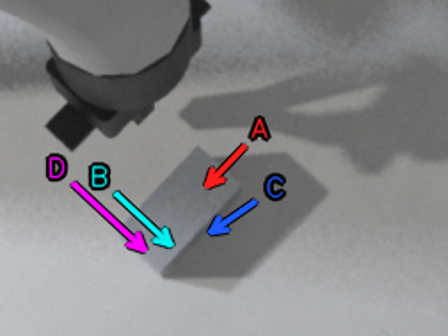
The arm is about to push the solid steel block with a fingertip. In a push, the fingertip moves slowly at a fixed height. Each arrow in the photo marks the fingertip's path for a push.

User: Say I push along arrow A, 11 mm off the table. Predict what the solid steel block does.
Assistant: It slides along with almost no turn.
